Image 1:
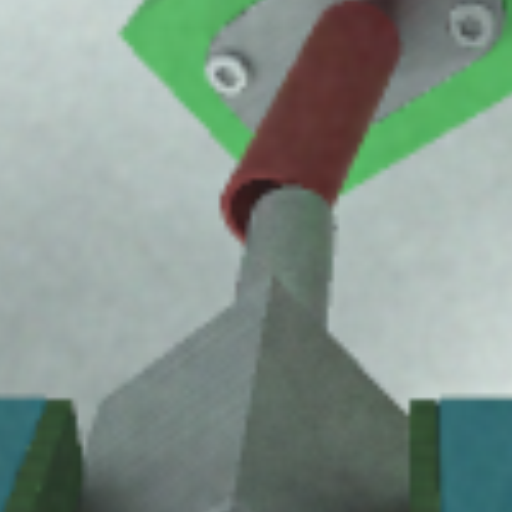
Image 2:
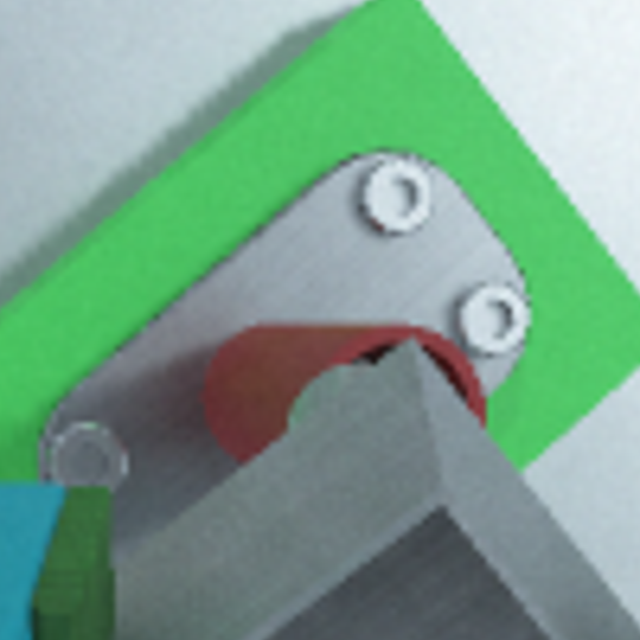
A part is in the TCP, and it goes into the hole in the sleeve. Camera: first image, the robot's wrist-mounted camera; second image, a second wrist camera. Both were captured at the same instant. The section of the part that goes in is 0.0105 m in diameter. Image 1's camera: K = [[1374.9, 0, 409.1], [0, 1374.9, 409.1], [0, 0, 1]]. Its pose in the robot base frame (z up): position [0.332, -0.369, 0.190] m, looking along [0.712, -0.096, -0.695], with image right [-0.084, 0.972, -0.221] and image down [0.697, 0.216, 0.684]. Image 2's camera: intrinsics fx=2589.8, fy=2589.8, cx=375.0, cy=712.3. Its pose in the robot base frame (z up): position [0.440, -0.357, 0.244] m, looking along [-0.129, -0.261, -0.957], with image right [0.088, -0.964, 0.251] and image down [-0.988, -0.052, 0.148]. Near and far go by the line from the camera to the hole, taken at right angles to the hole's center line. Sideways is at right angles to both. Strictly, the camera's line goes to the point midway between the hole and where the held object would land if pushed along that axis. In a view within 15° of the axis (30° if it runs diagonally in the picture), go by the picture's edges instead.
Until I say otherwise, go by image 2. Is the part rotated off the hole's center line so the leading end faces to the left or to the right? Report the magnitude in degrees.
Right, 13 deg

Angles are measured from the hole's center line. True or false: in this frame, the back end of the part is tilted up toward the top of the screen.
False

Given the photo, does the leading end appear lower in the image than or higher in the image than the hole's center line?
Lower

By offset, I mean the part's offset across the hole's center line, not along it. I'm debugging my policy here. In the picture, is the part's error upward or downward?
Downward

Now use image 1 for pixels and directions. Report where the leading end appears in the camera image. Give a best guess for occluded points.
(293,224)

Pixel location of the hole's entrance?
(271,215)

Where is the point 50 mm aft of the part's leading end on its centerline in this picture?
(254,469)

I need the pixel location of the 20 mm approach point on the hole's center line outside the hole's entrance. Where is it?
(219,319)

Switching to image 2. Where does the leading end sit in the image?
(360,432)

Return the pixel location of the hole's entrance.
(400,414)

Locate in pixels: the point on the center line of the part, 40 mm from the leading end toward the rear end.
(376,595)

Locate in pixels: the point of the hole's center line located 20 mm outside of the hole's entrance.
(479,426)

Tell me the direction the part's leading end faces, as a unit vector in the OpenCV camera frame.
[-0.03, -0.34, 0.94]

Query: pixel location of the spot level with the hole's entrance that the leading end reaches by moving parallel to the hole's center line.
(350,430)

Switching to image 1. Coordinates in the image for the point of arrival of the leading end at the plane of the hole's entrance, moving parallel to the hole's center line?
(299,211)

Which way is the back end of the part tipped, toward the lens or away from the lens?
Toward the lens

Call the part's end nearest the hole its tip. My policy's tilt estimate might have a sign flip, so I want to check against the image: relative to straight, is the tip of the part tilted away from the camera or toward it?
The tip is tilted away from the camera.

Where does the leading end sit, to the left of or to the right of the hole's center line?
Right

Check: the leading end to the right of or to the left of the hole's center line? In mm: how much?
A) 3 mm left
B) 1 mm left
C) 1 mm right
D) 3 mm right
D
